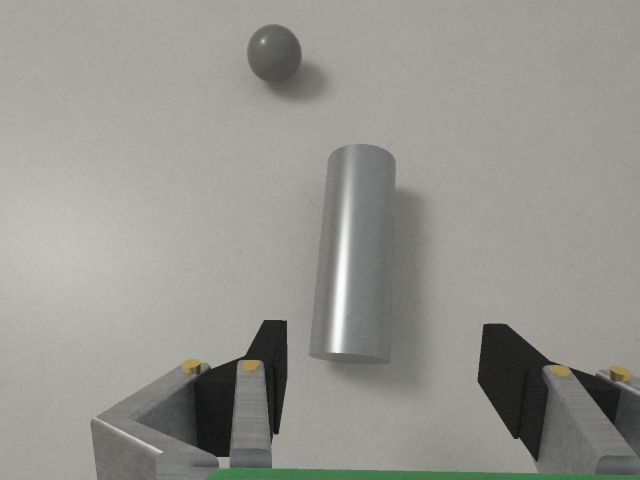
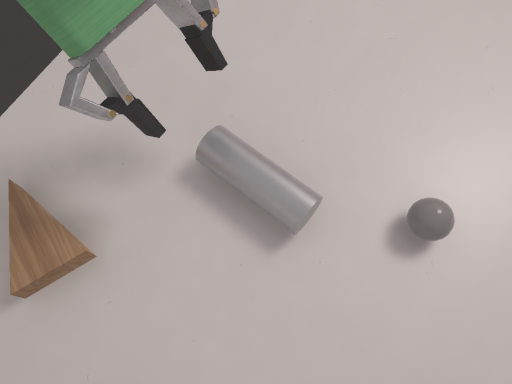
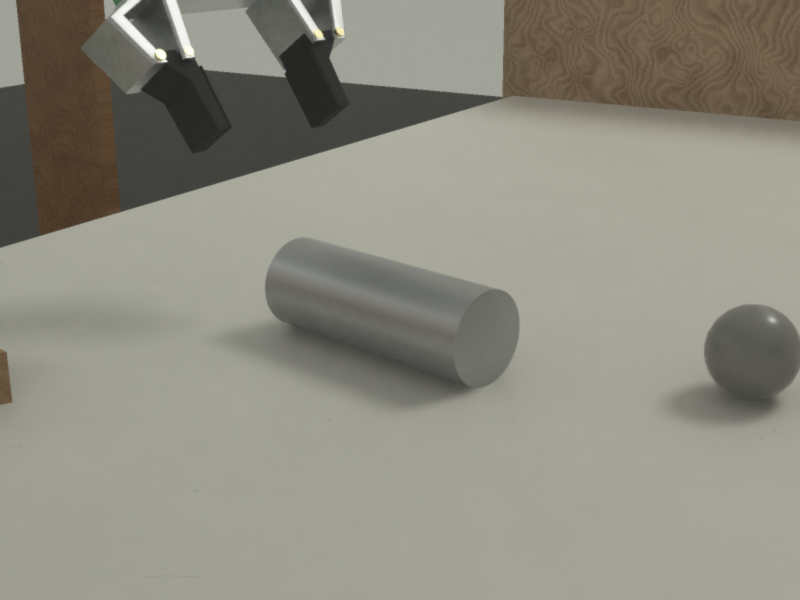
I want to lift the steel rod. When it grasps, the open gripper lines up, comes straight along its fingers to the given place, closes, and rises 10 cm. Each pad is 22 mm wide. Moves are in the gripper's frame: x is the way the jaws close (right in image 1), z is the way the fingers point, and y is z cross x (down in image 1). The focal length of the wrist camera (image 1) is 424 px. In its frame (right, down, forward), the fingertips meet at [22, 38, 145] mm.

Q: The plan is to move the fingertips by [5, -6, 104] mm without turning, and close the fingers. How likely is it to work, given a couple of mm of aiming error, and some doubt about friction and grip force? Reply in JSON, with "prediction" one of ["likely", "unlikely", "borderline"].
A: {"prediction": "likely"}

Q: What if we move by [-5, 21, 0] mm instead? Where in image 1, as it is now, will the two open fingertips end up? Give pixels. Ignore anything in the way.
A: [273, 404] and [459, 407]
